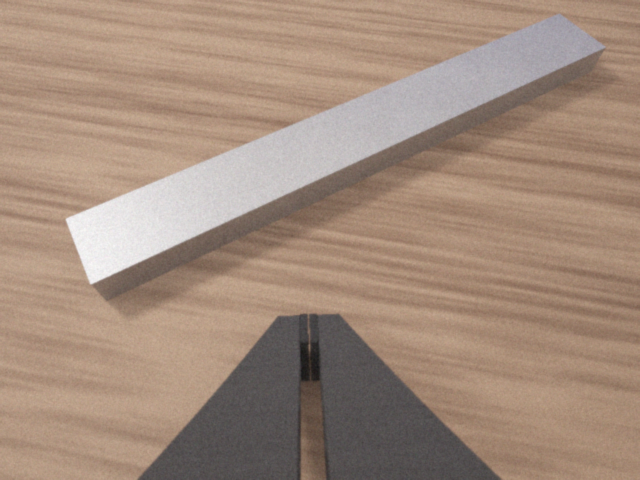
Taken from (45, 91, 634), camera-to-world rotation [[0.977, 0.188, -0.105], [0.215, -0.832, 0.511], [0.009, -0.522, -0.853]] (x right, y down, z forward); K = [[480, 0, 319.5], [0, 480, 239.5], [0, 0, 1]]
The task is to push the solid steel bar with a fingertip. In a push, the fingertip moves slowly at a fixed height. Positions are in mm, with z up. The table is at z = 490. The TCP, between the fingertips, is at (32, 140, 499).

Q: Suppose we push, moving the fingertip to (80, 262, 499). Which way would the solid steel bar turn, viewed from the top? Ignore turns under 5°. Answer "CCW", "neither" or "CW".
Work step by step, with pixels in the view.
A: The push goes from (309, 332) to (488, 83).
In the view, it goes mostly up.
The center of mass is at (370, 133).
The push's line passes right of the center of mass.
Pushing up, right of the center of mass, turns it counterclockwise.
Answer: CCW
